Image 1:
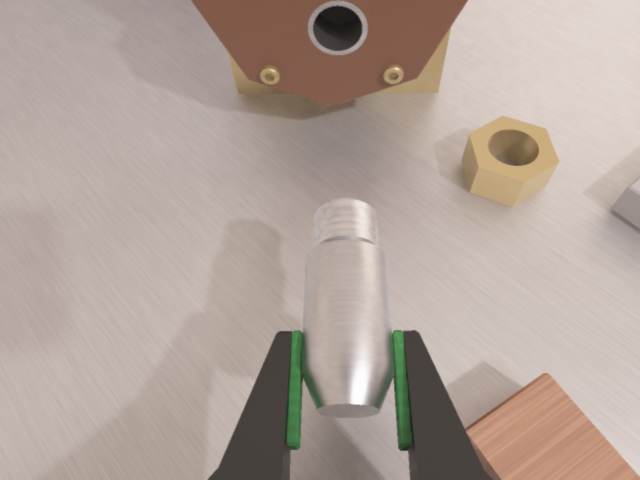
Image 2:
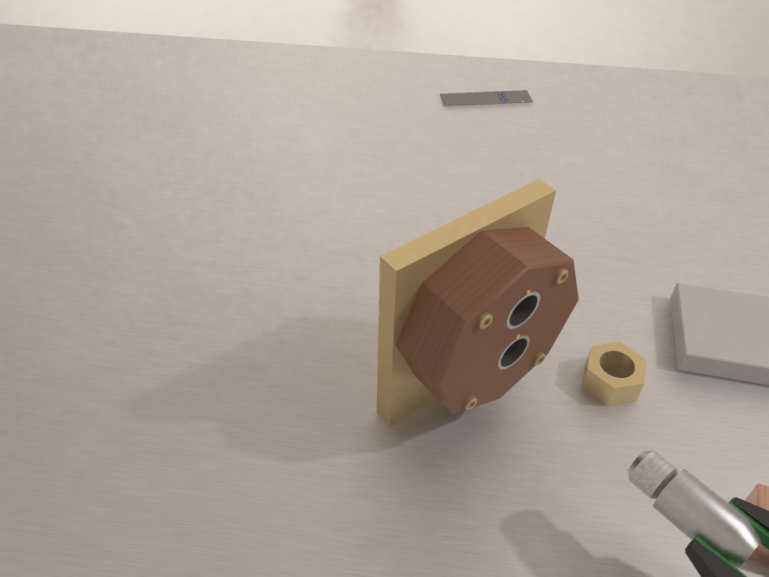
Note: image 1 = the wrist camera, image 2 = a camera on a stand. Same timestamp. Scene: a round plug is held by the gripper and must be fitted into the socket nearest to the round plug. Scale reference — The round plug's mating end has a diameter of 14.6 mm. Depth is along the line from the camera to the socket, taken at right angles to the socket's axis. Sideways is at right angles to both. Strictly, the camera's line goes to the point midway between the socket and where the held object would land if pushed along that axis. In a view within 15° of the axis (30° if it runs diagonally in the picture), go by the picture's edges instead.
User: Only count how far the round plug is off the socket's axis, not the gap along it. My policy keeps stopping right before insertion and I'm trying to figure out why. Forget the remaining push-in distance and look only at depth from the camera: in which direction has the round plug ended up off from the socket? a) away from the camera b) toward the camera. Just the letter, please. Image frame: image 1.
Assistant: a

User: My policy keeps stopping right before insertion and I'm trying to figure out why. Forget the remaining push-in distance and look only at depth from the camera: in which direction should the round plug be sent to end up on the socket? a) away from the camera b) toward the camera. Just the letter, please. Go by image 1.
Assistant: b

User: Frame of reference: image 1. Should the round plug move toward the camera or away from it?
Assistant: toward

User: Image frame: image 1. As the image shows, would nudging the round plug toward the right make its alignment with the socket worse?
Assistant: Yes

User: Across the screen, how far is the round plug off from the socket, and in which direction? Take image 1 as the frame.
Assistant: 4.3 mm to the right

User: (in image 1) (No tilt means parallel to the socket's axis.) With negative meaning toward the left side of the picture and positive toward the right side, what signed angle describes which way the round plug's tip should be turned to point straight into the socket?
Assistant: +2°

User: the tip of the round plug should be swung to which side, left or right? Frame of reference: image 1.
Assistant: right

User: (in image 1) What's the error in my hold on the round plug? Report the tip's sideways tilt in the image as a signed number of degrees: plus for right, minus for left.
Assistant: -2°
